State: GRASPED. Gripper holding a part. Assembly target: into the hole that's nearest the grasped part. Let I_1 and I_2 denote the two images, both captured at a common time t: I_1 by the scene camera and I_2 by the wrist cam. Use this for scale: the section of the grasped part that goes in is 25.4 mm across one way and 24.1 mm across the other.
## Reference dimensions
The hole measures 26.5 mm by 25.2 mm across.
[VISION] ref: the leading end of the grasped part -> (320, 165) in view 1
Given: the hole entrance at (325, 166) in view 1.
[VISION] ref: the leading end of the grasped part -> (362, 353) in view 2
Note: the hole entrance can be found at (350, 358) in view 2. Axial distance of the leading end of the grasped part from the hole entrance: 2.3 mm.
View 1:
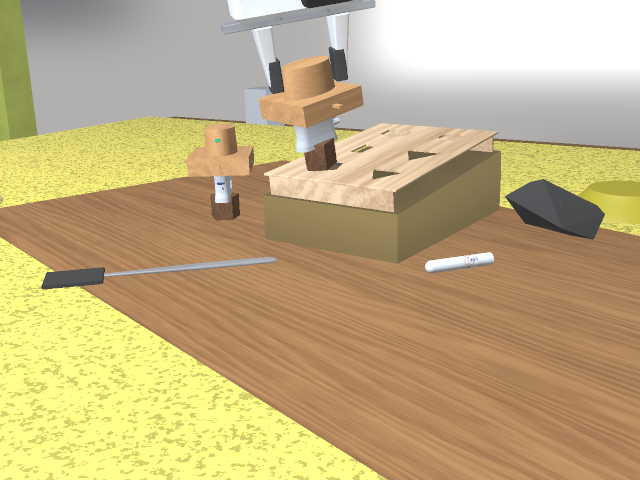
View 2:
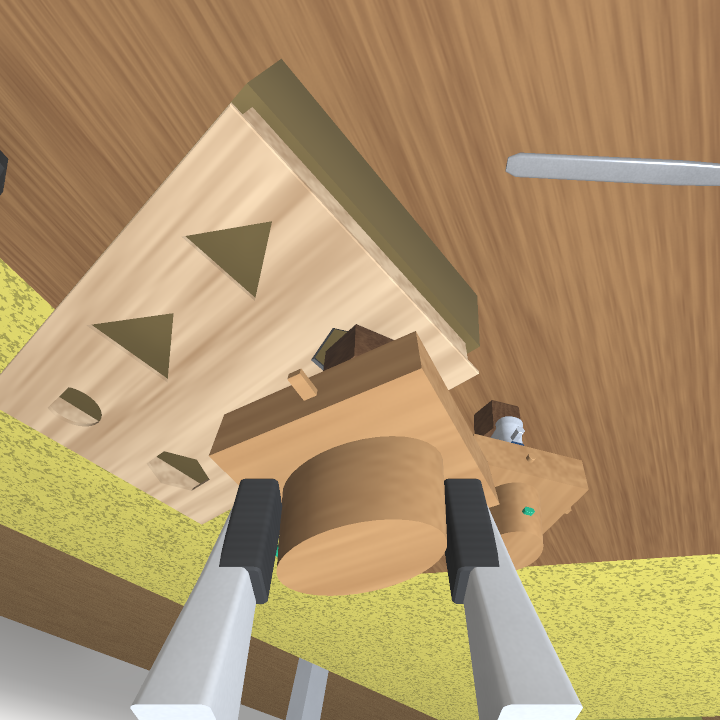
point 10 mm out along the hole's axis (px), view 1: (324, 153)
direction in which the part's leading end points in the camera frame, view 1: [0.13, 0.89, 0.43]
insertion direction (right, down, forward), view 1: [0.08, 0.93, 0.36]
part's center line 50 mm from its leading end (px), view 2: (360, 455)
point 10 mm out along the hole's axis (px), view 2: (347, 376)
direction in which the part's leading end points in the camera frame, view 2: [0.00, -0.57, 0.82]
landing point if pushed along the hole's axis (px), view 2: (363, 349)
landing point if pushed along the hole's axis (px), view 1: (320, 168)
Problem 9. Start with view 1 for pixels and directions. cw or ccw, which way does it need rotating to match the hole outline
ccw
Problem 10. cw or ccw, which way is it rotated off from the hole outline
cw
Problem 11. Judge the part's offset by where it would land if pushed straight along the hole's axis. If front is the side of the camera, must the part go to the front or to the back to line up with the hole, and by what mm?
To the back, 5.5 mm.
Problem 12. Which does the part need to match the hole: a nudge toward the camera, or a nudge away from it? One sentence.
It needs a nudge away from the camera.
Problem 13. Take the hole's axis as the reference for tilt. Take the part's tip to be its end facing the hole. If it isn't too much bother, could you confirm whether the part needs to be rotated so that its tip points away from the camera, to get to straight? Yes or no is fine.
No
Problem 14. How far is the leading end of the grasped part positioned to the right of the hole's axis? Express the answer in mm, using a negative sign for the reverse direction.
-3.7
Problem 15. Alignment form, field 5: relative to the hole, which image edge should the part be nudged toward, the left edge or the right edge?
Right edge
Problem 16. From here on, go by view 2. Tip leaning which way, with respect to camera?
Away from the camera.
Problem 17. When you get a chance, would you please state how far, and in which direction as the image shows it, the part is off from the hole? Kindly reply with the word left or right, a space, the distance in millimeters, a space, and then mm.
right 4.1 mm
